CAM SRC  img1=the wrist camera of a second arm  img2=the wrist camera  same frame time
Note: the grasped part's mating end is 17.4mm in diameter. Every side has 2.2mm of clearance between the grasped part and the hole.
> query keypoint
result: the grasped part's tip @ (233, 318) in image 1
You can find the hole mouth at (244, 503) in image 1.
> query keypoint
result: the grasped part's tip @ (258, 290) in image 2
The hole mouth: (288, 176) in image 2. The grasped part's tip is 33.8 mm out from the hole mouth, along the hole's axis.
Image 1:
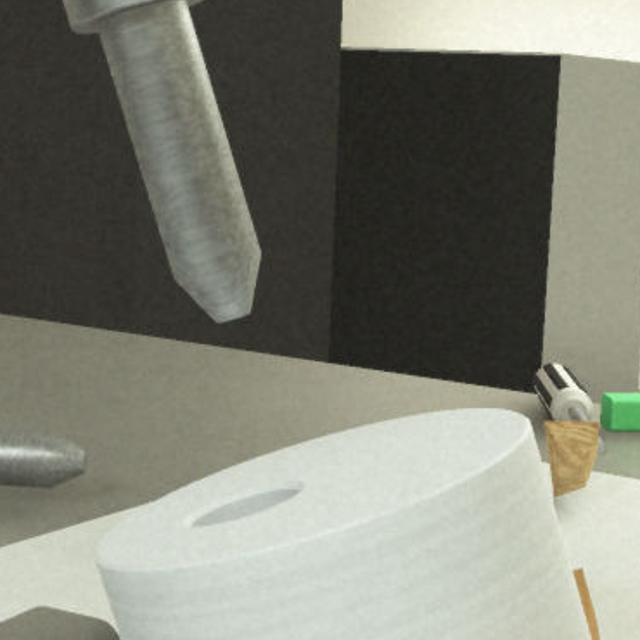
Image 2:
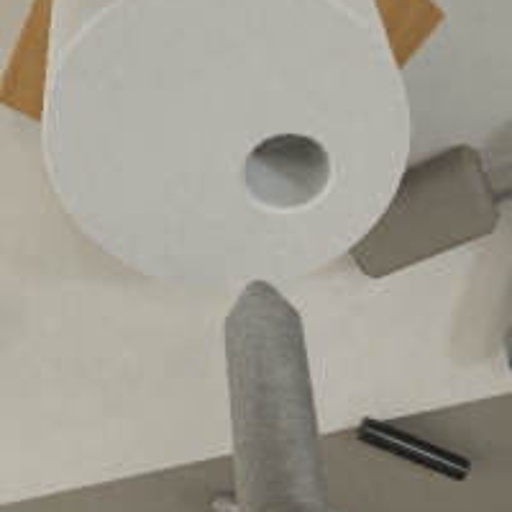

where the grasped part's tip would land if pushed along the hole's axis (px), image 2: (245, 190)
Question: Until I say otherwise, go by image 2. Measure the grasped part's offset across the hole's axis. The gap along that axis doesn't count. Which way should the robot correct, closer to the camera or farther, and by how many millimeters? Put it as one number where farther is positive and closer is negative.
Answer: -2.4 mm
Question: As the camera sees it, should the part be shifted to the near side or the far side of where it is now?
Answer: the near side
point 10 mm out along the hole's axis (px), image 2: (293, 203)
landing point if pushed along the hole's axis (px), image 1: (283, 482)
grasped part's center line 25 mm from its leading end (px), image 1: (195, 193)
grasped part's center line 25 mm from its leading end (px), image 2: (269, 380)
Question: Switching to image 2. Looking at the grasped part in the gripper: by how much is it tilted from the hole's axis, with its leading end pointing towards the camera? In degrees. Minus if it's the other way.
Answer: 1
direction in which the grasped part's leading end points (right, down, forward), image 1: [0.28, 0.95, 0.11]
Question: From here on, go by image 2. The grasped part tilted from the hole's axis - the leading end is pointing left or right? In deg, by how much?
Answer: 1° right
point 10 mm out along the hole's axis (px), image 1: (228, 453)
